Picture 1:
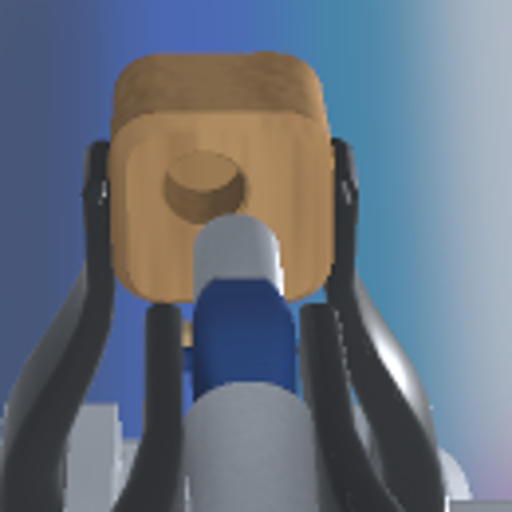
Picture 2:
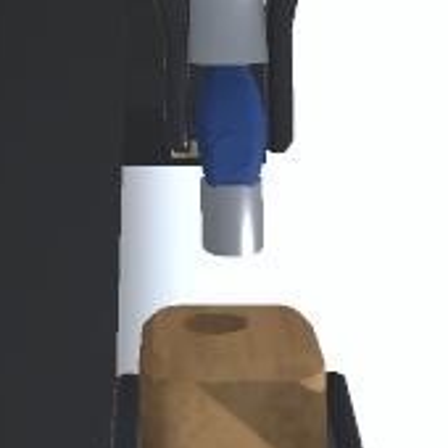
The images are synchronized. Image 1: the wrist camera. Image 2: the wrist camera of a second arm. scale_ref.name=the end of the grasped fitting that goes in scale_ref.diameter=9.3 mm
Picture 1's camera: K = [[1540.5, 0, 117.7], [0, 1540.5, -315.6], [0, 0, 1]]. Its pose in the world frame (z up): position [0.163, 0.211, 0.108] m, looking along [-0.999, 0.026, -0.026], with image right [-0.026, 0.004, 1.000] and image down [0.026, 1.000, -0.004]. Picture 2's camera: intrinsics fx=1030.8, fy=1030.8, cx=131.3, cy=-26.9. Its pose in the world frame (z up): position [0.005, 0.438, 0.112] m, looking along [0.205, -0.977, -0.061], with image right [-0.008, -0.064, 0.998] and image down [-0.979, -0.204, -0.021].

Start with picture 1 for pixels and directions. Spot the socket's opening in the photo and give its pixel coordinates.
[204, 191]

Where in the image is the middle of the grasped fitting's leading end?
[235, 249]

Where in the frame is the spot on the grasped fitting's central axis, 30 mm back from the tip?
[250, 454]

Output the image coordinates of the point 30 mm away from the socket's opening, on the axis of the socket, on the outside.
[212, 370]

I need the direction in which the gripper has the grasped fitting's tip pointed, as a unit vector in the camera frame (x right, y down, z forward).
[0.03, -0.26, 0.96]

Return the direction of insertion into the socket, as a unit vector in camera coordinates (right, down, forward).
[0.03, -0.26, 0.96]

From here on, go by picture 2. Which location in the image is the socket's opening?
[214, 320]

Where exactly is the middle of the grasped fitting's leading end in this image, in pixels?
[232, 248]

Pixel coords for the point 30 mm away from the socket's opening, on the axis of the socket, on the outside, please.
[209, 123]

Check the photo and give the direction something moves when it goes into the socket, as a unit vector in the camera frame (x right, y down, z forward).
[0.03, 1.00, 0.03]

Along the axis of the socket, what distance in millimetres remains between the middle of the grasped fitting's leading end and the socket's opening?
11 mm

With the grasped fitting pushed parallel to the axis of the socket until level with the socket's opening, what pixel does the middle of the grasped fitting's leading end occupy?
[234, 320]

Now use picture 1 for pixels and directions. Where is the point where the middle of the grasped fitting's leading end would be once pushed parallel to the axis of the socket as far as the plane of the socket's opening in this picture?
[230, 190]

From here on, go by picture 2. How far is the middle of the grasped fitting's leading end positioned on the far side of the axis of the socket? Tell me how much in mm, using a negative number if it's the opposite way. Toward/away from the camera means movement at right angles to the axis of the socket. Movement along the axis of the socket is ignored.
0

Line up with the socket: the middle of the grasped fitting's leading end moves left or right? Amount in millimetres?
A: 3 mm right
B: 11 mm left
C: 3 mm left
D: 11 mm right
C

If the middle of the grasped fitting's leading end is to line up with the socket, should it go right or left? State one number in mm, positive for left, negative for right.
+3
